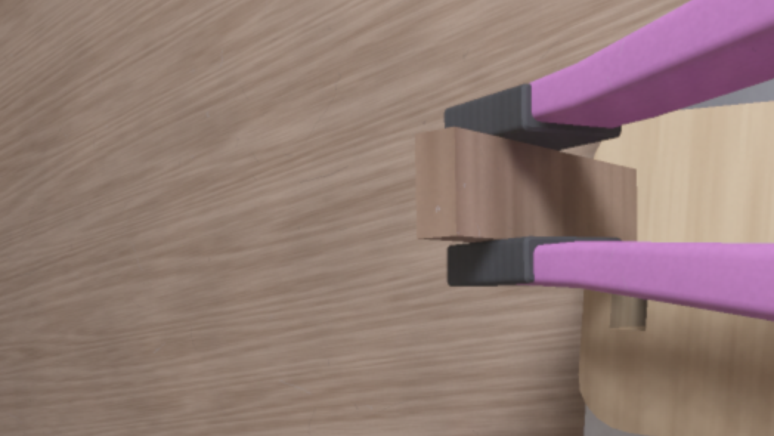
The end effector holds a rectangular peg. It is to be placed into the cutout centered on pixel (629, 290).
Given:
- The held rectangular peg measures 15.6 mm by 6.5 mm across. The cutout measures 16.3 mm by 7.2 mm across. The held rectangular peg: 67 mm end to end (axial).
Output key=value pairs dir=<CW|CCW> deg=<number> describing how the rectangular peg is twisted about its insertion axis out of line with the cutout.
dir=CCW deg=4.3
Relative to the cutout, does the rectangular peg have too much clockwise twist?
No.
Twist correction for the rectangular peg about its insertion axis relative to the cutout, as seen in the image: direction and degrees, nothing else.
clockwise 4.3°
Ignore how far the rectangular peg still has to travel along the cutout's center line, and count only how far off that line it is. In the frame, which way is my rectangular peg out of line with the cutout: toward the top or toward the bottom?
top
